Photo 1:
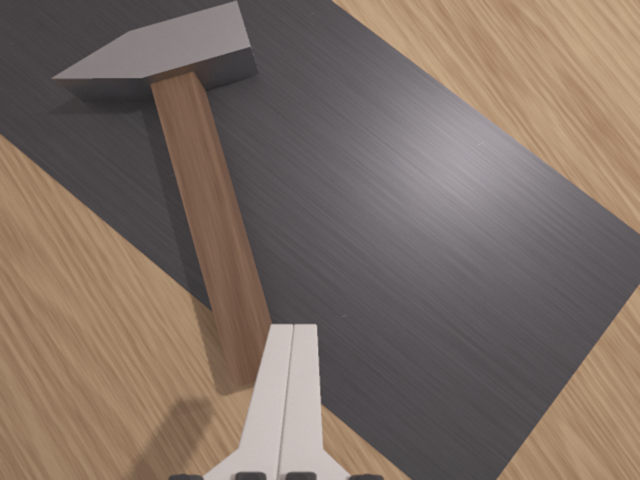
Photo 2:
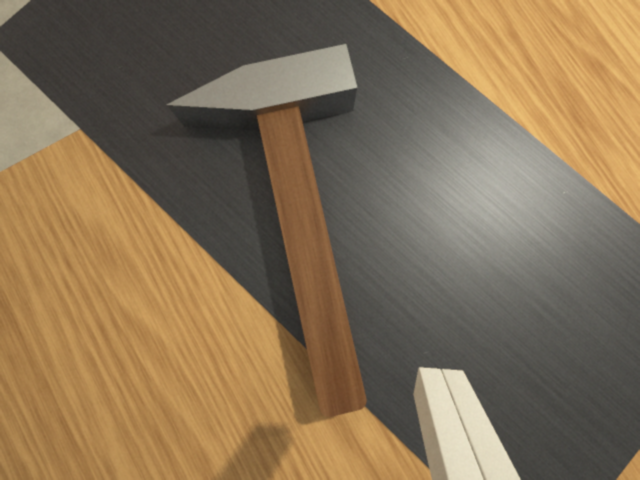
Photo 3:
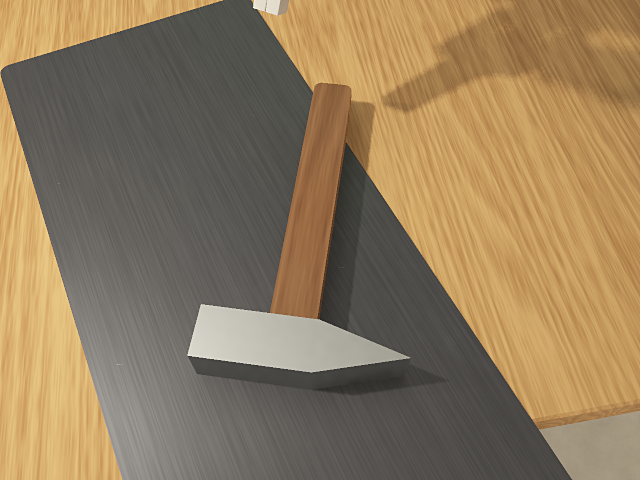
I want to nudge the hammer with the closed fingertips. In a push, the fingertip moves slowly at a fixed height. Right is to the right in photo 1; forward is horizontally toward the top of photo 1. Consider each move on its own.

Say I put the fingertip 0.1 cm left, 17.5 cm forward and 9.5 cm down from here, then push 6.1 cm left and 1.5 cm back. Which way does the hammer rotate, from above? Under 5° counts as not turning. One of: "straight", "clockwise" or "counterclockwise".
straight

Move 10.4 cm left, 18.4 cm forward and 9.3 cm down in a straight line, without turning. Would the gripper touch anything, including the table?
Yes.
